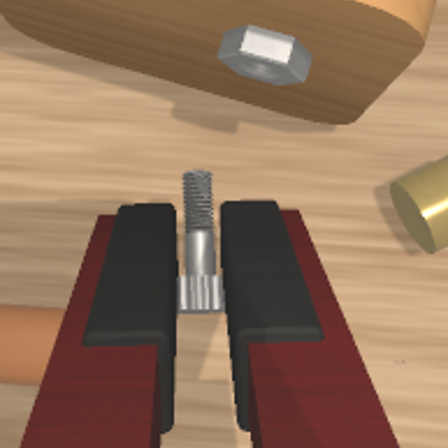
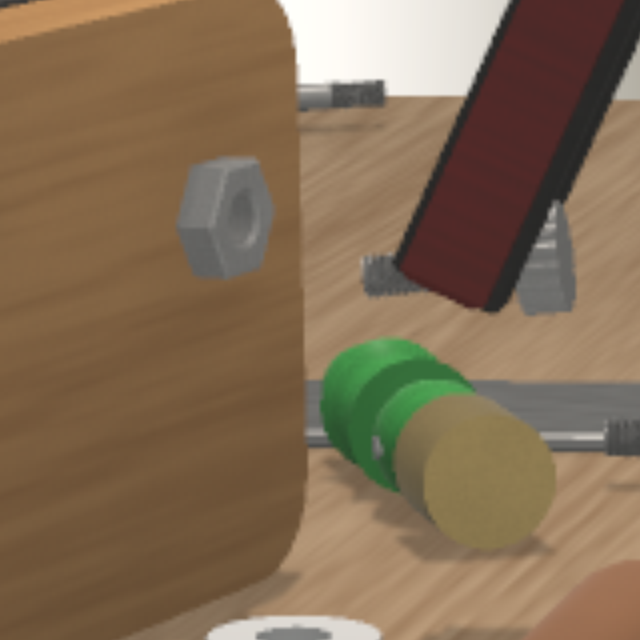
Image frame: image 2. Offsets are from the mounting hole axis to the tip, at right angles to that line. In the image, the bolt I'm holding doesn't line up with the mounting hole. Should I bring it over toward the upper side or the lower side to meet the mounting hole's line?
upper
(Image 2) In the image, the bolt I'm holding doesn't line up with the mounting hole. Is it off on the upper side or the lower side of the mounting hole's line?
lower
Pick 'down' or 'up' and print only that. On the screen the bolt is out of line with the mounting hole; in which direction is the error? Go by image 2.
down
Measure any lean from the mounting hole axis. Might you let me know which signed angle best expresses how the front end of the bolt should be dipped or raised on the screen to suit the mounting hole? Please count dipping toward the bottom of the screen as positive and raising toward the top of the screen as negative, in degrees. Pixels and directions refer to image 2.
-10°
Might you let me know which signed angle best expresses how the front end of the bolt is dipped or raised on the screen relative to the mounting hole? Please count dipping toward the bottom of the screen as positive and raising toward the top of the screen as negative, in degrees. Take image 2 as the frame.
+10°
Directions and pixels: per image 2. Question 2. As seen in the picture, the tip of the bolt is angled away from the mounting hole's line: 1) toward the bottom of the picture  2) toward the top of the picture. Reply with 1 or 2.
1
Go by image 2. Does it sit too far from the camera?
No.
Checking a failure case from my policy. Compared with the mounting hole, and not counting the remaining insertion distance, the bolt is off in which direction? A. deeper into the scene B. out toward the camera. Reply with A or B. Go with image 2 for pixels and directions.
B
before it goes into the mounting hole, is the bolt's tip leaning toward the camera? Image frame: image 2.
yes
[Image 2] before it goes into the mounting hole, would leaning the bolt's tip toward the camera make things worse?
yes
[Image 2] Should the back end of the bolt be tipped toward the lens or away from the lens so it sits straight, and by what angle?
Toward the lens, 18°
